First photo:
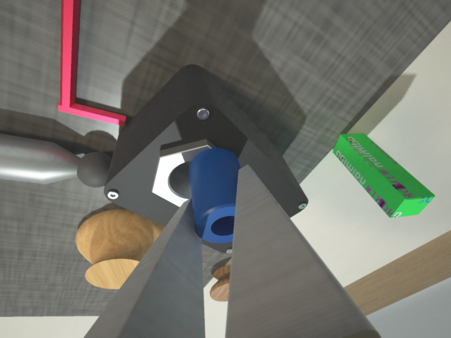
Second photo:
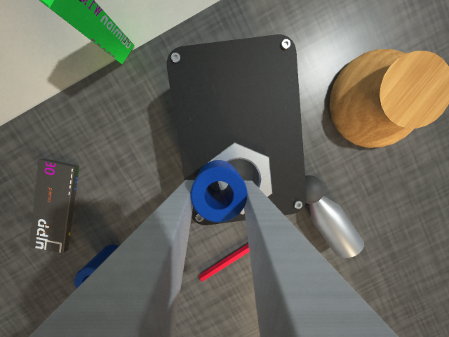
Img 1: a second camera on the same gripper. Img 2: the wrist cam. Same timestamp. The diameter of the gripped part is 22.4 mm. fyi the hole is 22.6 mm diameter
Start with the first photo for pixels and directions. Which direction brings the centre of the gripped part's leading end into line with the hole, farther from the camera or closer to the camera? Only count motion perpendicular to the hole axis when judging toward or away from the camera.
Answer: farther
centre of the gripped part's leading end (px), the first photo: [214, 168]
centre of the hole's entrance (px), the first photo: [194, 181]
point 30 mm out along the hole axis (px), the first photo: [202, 237]
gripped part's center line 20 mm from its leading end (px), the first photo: [221, 202]
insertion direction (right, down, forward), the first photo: [-0.19, -0.64, 0.74]
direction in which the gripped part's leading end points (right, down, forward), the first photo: [-0.18, -0.66, 0.73]
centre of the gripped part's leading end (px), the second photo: [218, 180]
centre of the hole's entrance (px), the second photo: [238, 179]
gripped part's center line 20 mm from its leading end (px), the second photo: [218, 189]
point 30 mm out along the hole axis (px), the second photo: [246, 194]
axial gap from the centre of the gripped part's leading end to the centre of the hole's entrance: 0.3 mm
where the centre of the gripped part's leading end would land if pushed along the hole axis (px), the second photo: [218, 180]
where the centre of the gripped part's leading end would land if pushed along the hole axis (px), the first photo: [214, 168]
